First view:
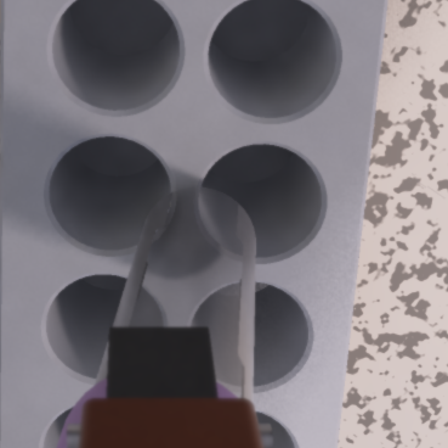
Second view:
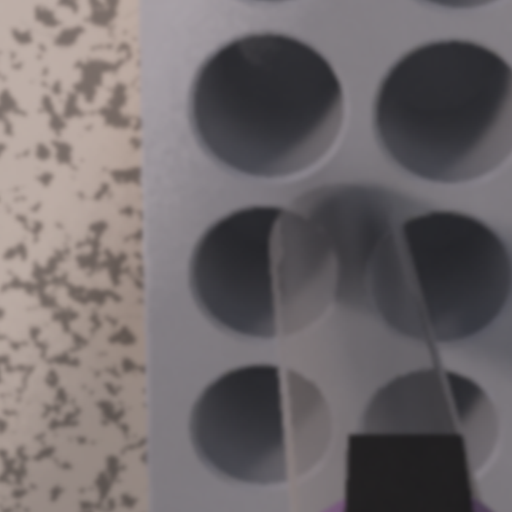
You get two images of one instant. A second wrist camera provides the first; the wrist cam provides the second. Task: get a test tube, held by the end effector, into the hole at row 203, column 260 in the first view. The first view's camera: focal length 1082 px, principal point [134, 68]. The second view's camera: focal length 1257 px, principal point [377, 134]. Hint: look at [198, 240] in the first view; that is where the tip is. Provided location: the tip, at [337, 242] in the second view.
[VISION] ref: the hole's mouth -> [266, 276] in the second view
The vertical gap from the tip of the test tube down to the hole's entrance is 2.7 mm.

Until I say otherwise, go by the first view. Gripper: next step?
Swing the test tube's back end 4.5 deg right and 5.3 deg to the far side, pivoting on its tip. Shift the test tube 1.67 cm right and 0.65 cm to the near side. Then push it straight in.
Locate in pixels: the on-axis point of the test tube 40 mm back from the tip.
[188, 307]
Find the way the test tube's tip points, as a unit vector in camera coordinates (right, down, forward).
[0.12, -0.21, 0.97]
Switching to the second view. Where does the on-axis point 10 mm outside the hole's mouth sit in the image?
[263, 296]
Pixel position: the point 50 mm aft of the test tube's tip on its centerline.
[361, 377]
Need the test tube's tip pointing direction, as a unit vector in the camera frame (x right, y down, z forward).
[-0.12, -0.40, 0.91]
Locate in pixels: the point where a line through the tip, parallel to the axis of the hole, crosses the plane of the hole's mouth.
[337, 237]
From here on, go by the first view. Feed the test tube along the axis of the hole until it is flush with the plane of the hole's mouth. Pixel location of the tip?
[198, 235]
